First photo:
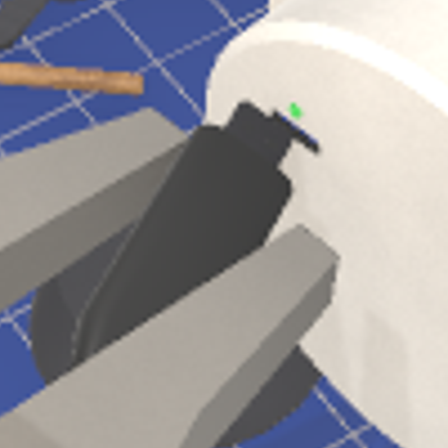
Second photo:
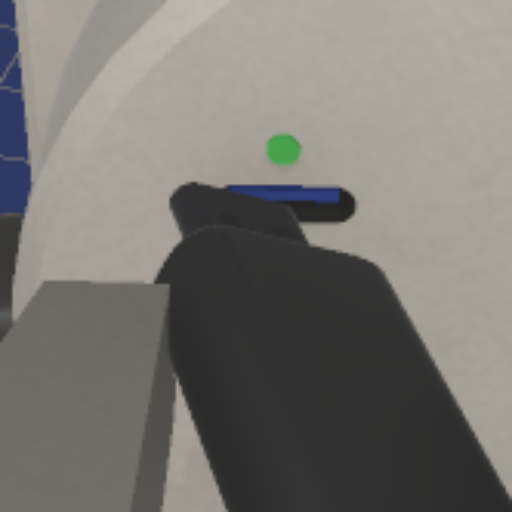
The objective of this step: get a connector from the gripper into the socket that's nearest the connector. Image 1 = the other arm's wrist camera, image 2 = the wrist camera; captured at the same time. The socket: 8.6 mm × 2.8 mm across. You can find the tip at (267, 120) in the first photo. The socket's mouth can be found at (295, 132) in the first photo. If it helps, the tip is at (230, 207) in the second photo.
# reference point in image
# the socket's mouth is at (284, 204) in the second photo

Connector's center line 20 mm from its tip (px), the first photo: (197, 239)
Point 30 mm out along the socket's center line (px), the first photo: (118, 272)
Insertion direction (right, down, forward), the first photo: [0.69, -0.59, 0.42]
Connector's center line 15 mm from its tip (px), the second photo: (316, 389)
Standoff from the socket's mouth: 0.0019 m
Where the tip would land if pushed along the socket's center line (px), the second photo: (232, 187)
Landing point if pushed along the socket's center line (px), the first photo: (277, 112)
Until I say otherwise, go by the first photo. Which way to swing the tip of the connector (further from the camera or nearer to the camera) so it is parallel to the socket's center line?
Nearer
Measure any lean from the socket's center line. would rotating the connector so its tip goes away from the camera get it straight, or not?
no
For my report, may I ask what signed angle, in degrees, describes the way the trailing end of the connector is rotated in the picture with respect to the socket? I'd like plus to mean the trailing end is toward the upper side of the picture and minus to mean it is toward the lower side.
-17°
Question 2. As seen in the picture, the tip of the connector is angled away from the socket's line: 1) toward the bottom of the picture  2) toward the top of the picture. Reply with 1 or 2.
2
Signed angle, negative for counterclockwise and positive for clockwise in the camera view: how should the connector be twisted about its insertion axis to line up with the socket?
-29°
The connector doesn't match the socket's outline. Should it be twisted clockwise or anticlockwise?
anticlockwise
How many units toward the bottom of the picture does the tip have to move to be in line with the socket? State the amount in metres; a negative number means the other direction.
0.0033
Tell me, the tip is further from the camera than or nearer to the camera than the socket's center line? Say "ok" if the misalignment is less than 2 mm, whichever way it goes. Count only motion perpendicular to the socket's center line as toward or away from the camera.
ok
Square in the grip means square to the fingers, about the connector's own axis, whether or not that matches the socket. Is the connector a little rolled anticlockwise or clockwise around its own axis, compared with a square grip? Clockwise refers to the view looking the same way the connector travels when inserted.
Clockwise
